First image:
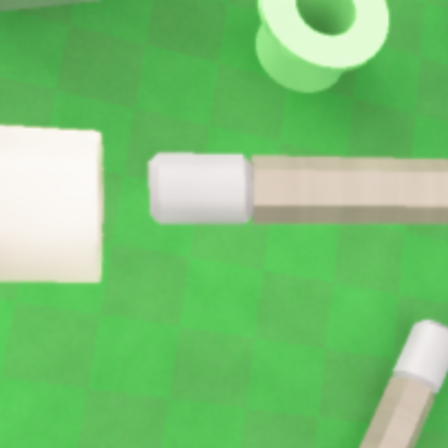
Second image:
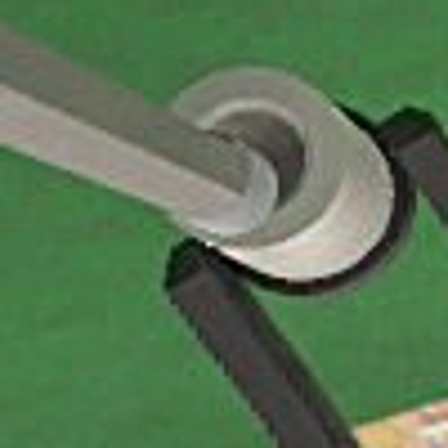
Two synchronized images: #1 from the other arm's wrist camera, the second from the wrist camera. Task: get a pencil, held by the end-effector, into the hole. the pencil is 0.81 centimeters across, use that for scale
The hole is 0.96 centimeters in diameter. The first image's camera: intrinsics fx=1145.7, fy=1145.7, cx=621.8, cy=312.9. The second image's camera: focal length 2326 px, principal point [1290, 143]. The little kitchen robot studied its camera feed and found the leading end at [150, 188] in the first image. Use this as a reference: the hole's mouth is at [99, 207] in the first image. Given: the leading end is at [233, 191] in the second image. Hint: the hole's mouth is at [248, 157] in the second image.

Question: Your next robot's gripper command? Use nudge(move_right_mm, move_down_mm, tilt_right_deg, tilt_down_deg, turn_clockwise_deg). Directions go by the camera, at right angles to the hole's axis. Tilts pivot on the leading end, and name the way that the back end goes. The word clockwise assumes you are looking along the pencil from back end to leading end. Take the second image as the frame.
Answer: nudge(-0.3, -4.0, 1, -2, 0)

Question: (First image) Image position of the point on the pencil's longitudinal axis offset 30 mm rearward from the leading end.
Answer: [412, 191]

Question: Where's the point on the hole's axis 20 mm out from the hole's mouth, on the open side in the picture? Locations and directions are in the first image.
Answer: [280, 214]

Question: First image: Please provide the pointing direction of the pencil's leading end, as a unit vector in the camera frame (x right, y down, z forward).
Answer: [-0.93, 0.03, -0.36]

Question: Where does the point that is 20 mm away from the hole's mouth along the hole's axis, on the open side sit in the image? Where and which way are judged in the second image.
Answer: [190, 117]

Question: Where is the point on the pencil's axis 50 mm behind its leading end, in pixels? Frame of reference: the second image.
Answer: [32, 98]

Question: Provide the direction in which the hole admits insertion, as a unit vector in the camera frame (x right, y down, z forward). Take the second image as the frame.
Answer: [-0.19, 0.18, 0.97]

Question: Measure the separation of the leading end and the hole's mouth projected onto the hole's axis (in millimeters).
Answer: 5 mm

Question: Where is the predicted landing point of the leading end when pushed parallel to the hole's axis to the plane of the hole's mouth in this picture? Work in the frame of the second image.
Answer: [248, 200]

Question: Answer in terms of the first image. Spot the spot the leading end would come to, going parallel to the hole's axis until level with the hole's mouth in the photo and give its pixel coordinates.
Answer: [98, 186]
